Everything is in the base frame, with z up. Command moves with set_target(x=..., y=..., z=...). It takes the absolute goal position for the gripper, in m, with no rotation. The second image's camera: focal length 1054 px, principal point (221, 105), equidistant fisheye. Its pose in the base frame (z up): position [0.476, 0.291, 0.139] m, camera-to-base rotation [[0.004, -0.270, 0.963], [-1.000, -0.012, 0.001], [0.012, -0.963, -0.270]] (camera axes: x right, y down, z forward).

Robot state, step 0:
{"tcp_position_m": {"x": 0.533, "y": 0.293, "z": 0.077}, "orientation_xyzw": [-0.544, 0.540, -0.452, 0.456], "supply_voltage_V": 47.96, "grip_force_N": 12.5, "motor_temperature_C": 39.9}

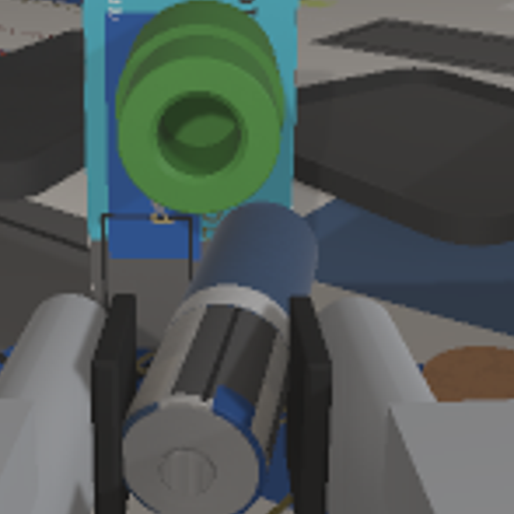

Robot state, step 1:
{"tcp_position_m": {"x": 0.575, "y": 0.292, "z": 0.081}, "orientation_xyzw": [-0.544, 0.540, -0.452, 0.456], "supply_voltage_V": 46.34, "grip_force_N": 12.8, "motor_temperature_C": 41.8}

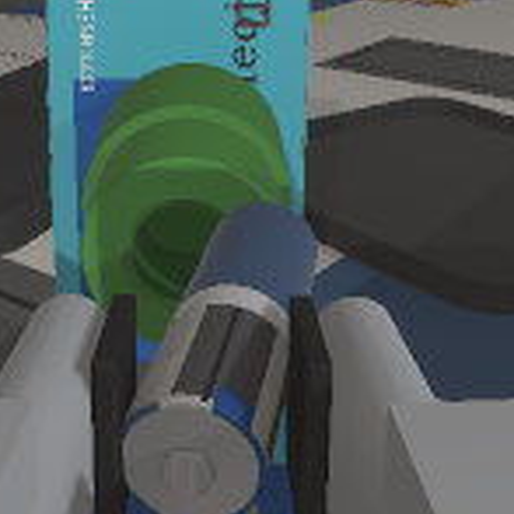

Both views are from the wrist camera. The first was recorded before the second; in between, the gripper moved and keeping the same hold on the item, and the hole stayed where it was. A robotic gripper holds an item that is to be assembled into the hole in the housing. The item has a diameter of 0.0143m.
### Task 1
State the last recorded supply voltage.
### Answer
46.34 V
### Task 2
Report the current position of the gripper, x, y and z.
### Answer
{"x": 0.575, "y": 0.292, "z": 0.081}
